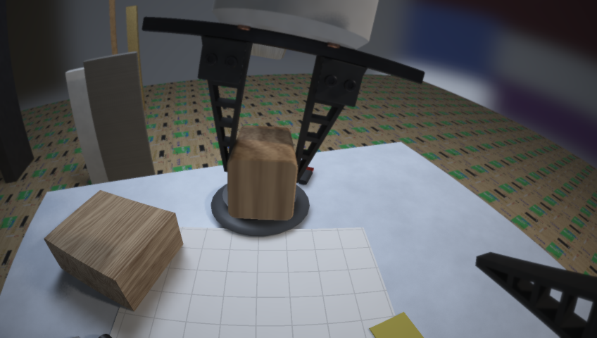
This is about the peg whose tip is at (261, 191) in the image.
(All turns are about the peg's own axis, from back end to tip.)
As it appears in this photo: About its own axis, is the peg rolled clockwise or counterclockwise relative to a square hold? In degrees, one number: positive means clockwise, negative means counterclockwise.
-7
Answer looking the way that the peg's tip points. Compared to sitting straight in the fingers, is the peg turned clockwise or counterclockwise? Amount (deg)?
clockwise, 7°
